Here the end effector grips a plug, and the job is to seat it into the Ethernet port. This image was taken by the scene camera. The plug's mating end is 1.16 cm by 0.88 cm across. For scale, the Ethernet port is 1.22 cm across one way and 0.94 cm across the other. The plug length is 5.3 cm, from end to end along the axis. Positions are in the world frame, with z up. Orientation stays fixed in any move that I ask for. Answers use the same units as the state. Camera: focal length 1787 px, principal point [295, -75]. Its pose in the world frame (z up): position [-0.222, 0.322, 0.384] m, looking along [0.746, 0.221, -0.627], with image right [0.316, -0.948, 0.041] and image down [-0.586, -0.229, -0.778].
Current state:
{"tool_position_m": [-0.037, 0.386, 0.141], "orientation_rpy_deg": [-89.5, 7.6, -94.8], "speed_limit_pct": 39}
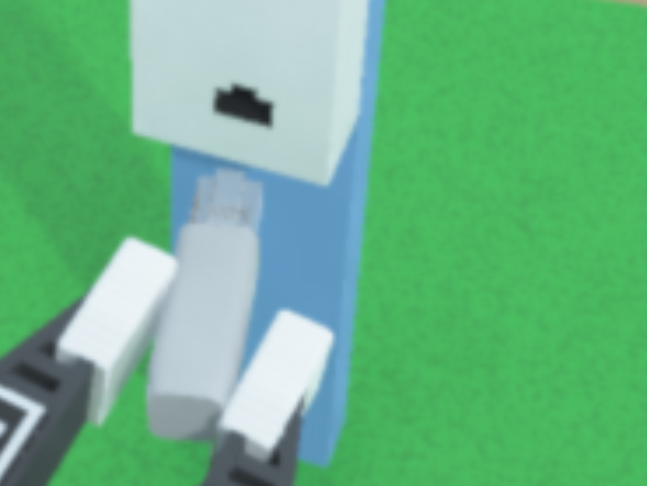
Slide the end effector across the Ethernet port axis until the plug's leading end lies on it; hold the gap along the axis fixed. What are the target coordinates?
[-0.037, 0.391, 0.140]
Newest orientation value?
[-89.5, 7.6, -94.8]
